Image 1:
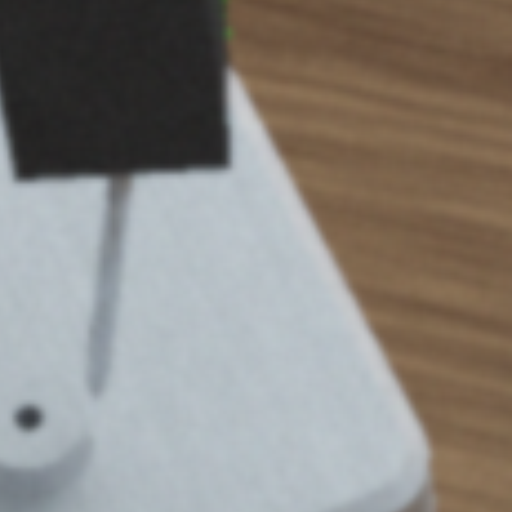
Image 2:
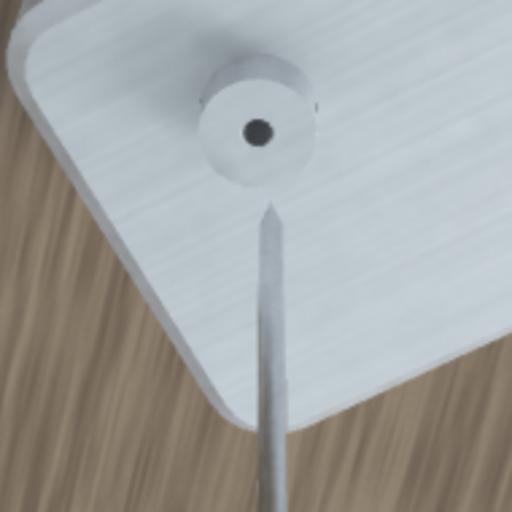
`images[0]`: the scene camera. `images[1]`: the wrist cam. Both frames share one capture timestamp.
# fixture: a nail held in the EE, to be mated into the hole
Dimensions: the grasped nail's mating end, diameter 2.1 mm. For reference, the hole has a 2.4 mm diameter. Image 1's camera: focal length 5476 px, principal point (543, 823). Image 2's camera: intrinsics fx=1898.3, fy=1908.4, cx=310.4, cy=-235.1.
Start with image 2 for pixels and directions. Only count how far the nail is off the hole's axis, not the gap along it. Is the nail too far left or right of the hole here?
right
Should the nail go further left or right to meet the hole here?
left
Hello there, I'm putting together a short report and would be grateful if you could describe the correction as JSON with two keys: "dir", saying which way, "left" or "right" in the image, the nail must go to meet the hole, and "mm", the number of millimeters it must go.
{"dir": "left", "mm": 1.4}
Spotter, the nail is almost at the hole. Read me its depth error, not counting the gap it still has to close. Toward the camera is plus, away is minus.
-5.5 mm
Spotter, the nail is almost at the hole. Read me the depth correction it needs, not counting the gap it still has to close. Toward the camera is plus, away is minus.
+5.5 mm
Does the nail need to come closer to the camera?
Yes.
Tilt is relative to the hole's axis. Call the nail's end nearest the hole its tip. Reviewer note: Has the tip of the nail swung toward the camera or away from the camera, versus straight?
The tip has swung 9.2° toward the camera.
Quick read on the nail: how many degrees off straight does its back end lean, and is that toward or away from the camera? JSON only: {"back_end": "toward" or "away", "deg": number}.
{"back_end": "away", "deg": 9.2}
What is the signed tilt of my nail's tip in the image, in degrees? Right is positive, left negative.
-1.6°
